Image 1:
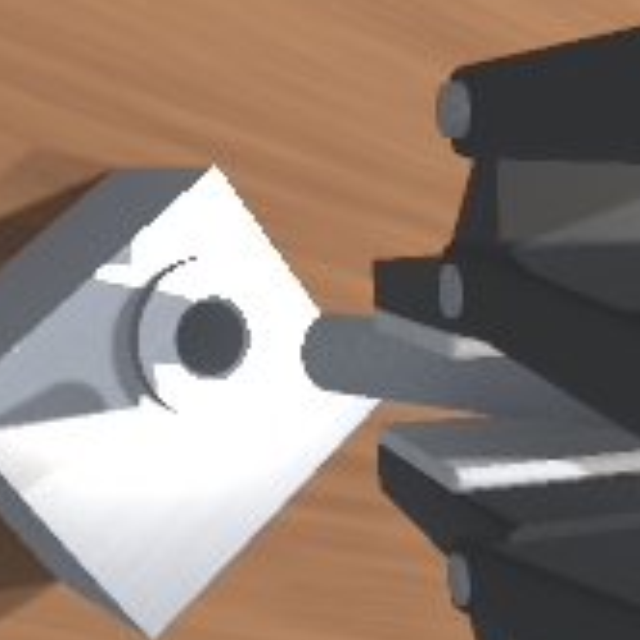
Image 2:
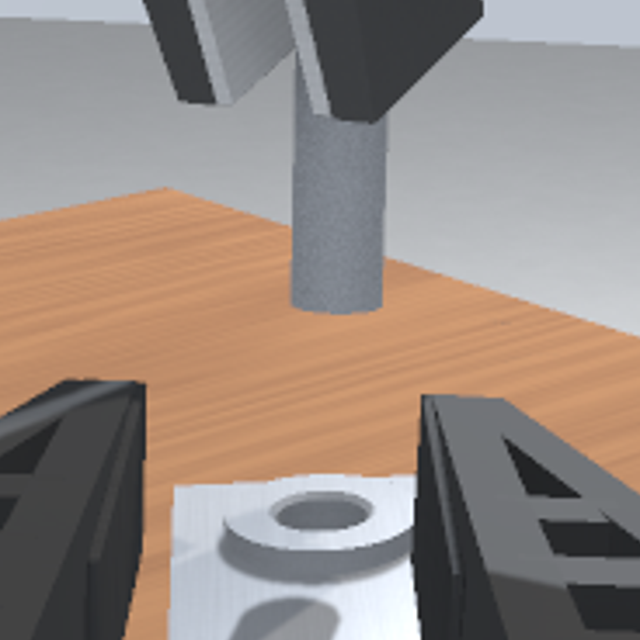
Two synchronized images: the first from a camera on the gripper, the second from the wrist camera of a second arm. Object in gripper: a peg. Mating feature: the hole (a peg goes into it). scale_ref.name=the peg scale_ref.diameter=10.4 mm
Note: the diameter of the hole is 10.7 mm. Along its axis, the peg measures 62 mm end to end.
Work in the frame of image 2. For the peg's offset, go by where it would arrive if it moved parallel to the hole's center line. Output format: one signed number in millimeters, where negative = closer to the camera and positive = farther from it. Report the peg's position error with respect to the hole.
4.0
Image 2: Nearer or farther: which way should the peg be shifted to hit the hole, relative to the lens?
Nearer
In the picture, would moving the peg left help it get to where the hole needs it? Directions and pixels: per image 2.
Yes
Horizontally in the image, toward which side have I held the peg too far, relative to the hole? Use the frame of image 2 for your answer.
The right.
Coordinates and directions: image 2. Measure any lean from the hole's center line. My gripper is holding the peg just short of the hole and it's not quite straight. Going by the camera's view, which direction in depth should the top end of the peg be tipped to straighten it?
Toward the camera
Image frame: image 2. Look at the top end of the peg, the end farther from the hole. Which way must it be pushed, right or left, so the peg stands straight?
Left
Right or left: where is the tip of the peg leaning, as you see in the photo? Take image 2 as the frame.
left
